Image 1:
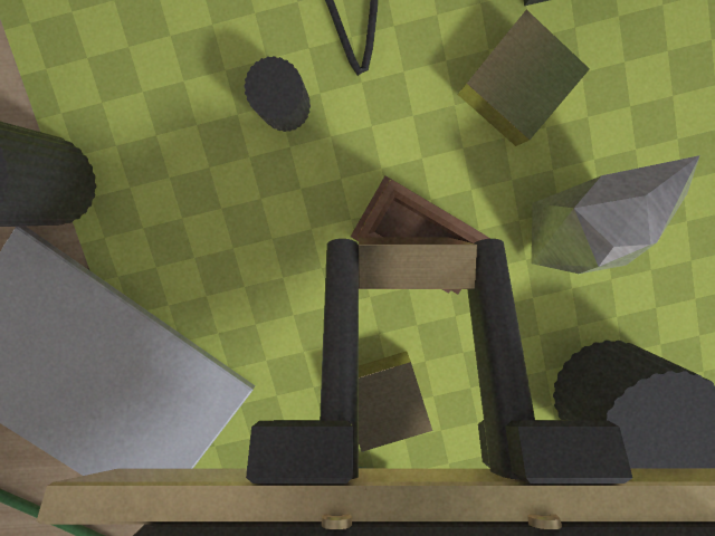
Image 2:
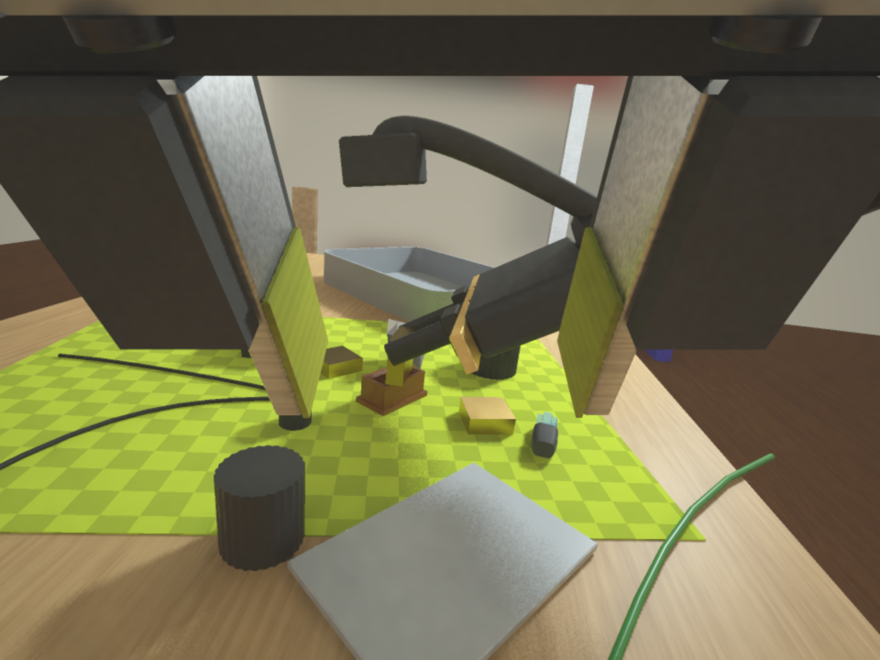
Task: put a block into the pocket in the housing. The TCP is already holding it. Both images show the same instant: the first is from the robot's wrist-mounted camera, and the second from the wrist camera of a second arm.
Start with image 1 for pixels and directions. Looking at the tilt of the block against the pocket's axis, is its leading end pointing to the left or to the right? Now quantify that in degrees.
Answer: 0°
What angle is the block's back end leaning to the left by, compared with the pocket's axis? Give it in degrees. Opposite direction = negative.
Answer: 0
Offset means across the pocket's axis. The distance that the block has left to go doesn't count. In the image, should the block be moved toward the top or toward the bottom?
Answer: Top
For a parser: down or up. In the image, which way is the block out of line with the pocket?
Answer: down
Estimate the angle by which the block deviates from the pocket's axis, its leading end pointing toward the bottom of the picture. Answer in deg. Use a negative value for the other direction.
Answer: 0
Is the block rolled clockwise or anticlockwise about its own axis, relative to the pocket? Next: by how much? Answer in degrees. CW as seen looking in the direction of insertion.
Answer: 30° anticlockwise
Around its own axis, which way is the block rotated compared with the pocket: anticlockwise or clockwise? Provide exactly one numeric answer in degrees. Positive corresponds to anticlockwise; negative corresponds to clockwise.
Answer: 30
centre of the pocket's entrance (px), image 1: (425, 238)
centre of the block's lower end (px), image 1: (402, 254)
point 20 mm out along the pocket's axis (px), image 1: (440, 243)
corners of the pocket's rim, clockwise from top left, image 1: (395, 196), (475, 244), (454, 278), (374, 232)
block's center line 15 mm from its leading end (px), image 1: (409, 260)
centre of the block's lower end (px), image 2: (399, 376)
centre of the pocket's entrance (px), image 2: (394, 373)
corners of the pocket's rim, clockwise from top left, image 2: (370, 376), (402, 364), (416, 370), (385, 383)
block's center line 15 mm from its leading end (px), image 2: (401, 353)
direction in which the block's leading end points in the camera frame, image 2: [-0.11, 0.94, 0.33]
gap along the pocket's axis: 2.1 mm
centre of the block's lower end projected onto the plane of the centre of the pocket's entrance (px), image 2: (399, 379)
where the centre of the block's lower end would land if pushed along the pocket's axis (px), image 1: (402, 253)
